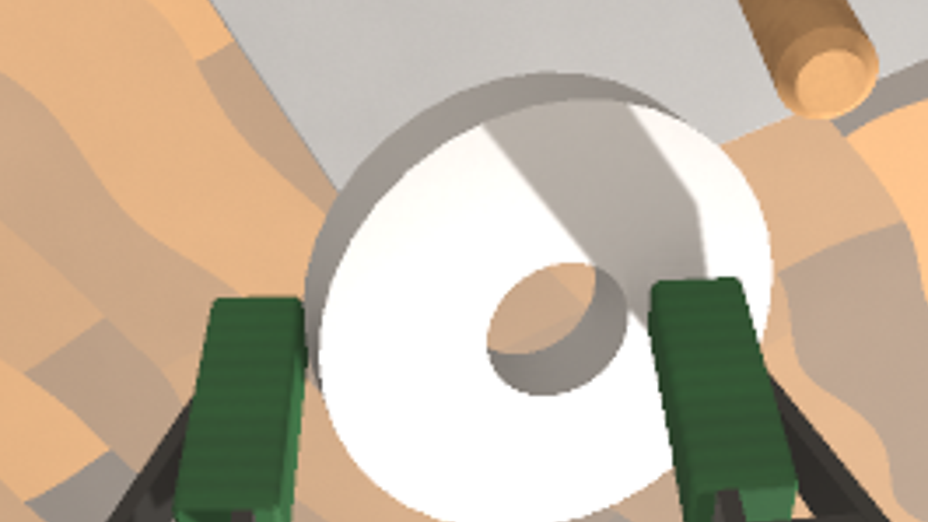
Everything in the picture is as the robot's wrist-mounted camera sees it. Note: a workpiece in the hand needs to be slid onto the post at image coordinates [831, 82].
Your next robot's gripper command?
Swing the workpiece's rear end 19° left and 8° away from the camera, pivoting on its leading end. Move the workpiece 38.4 mm right and 4.2 mm towards the camera. Then push it straight on.
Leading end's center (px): (528, 291)
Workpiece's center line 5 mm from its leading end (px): (544, 312)
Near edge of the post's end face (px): (826, 52)
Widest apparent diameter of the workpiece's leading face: 454 px
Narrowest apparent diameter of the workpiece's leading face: 380 px
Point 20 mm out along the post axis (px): (881, 185)
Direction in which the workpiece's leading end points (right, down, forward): [-0.30, -0.32, 0.90]
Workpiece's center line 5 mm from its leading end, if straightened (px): (531, 322)
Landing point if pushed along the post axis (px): (520, 200)
